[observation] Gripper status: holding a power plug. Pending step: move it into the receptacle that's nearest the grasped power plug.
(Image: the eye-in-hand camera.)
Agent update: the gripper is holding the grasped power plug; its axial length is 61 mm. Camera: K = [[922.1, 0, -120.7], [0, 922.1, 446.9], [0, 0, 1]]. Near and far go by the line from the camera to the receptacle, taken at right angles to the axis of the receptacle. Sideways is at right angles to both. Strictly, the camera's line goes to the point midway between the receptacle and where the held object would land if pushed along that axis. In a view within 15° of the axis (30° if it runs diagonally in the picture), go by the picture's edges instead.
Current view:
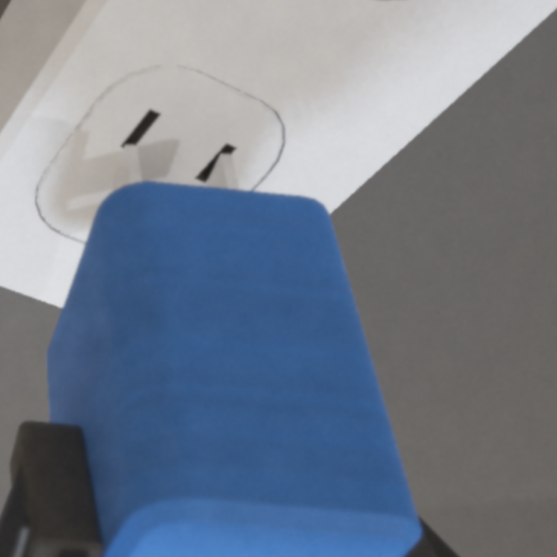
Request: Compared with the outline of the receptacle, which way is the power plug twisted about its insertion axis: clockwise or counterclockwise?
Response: It's twisted counterclockwise.
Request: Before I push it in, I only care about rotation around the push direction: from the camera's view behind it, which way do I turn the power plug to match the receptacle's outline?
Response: Clockwise
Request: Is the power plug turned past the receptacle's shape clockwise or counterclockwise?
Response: counterclockwise
